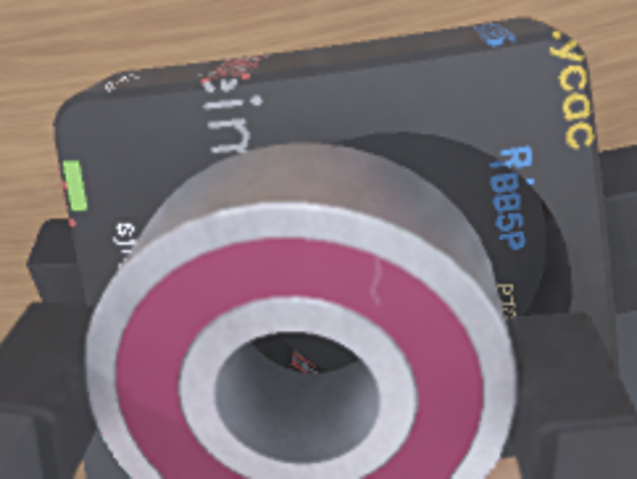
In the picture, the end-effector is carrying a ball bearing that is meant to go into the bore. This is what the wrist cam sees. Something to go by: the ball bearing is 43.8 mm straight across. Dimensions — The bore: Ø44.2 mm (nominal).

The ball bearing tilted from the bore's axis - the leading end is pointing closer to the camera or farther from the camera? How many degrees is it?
Closer, 4.8°

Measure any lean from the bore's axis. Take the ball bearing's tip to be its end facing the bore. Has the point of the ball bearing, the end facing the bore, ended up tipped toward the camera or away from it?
Toward the camera

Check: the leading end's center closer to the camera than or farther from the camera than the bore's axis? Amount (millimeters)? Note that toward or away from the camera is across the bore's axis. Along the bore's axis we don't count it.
Closer, 0.4 mm

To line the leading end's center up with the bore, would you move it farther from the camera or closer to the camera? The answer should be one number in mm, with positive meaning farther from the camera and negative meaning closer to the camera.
+0.4

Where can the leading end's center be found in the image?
(311, 315)

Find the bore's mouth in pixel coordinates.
(397, 299)

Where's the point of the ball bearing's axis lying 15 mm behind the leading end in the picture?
(300, 379)

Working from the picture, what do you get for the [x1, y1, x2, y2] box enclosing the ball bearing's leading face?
[130, 143, 497, 459]

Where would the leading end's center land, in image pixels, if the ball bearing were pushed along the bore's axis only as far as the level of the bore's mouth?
(315, 292)
